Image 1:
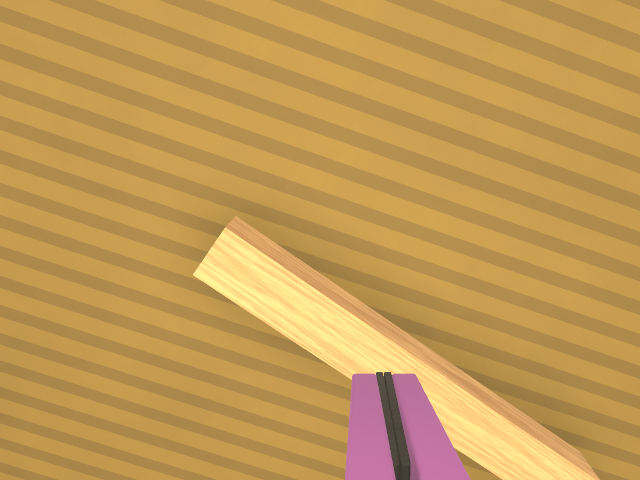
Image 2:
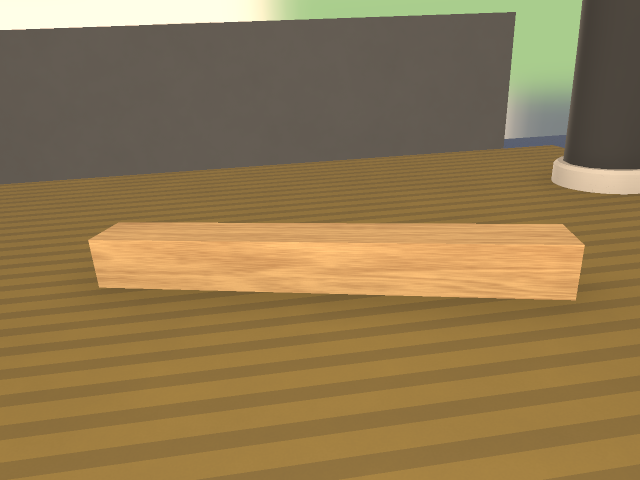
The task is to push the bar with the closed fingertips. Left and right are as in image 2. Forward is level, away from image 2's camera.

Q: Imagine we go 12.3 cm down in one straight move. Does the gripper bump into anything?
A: No
